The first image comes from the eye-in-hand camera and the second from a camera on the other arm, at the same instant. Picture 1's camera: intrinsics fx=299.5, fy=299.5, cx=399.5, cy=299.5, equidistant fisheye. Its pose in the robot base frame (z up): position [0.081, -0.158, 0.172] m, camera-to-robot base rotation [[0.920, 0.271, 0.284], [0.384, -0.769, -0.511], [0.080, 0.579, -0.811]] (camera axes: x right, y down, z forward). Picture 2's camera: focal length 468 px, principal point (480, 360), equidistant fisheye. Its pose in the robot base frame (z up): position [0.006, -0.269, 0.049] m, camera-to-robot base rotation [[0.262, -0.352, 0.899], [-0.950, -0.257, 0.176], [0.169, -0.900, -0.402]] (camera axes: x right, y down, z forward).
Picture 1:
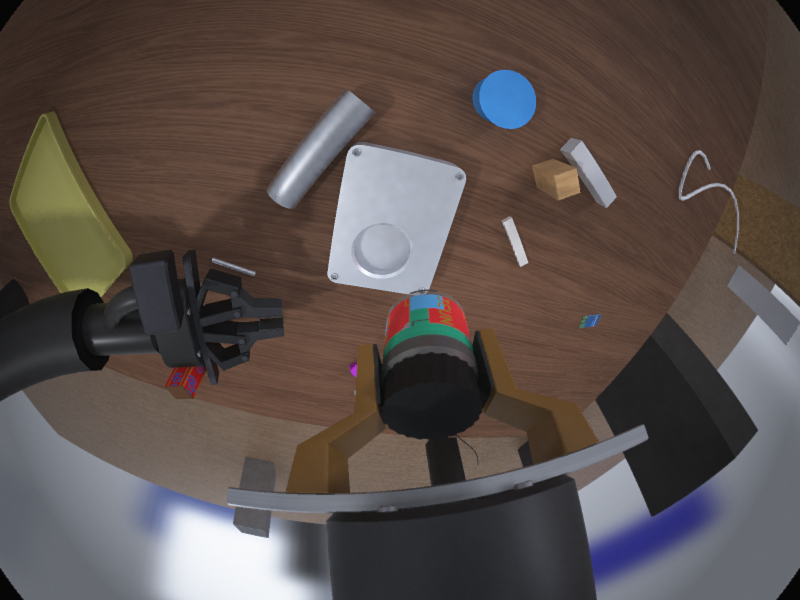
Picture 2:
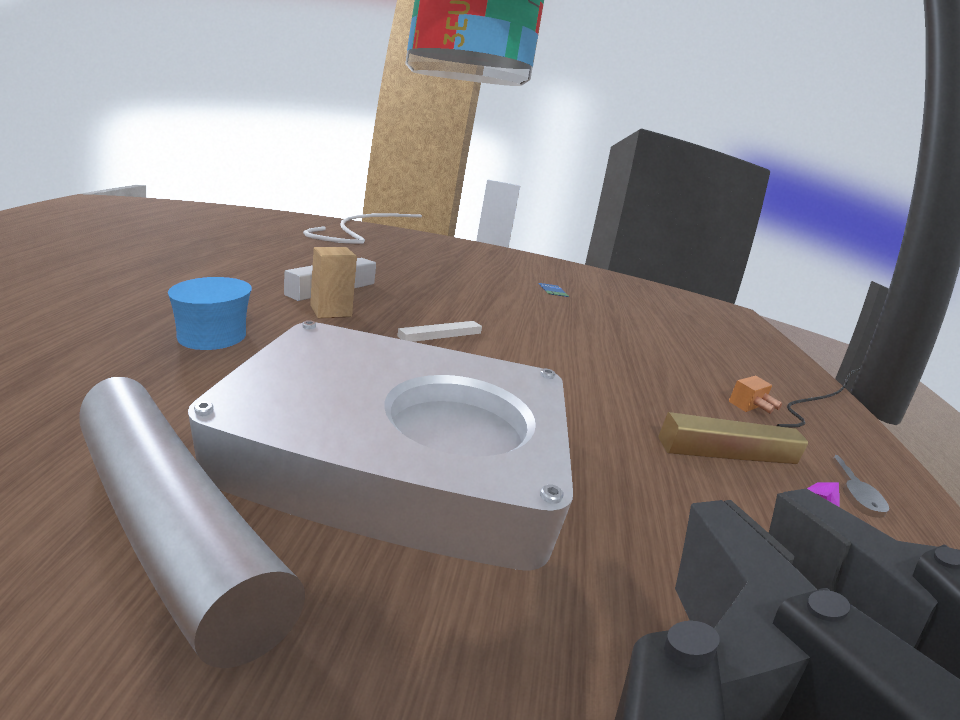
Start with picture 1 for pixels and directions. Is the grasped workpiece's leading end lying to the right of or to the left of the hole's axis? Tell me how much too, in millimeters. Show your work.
Leading end at (425, 320), hole at (382, 252)
Gap along the axis ≈ 91.5 mm
Pushed straight in, it lands at (405, 236)
Its miss has a component of 25.4 px to the right
Scale that way ≈ 1.43 px/mm
Offset = 25.4 / 1.43 = 17.8 mm
=> Right, 17.8 mm
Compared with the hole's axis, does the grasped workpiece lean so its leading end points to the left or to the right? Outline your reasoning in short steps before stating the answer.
Leading end at (425, 320)
30 mm back along its center line: (429, 370)
If it were straight, that would be at (437, 372)
The difference has a component of 8.3 px to the left
At about 2.77 px/mm, that's 8.3 / 2.77 = 3.0 mm
Its back end leans asin(3.0 / 30) = 6° that way, so its leading end points to the right
=> Right
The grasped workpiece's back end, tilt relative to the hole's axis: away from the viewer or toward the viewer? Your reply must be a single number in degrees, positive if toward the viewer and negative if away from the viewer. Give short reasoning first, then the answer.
If it were straight, the grasped workpiece would be seen about 41° from end-on
It's seen about 37° from end-on
Its back end leans 41 - 37 = 4° toward the viewer, so its leading end points away from the viewer
=> 4
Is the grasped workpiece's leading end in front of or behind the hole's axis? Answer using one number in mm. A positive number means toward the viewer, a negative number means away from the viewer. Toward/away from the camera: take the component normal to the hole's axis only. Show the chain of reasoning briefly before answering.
Picture 1: leading end at (425, 320), hole at (382, 252)
Picture 2: leading end at (467, 77), hole at (460, 410)
Let g be the gap along the axis, d the offset away from picture 1's camera, and s the offset to the right in picture 1
s ≈ 17.8 mm
In picture 1 it looks 30.6 mm out along the axis: 0.44 g + 0.89 d - 0.08 s = 30.6
In picture 2 it looks 86.2 mm out along the axis: 0.86 g + 0.15 d + 0.48 s = 86.2
Solving: g = 92.0 mm, d = -9.5 mm
=> 9.5
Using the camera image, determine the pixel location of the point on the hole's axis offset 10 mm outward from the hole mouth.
(382, 258)
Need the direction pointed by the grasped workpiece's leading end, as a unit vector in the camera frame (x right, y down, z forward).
[0.03, -0.55, 0.83]
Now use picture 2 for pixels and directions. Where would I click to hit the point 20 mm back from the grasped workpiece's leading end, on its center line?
(477, 9)
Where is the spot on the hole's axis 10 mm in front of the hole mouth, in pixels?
(466, 379)
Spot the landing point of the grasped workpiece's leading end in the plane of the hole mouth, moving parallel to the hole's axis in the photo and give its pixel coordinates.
(419, 380)
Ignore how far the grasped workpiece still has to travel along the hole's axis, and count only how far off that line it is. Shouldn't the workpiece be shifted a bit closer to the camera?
Yes
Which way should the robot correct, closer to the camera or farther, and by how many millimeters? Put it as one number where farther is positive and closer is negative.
-14.9 mm
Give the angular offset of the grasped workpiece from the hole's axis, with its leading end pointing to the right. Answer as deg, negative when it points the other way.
1
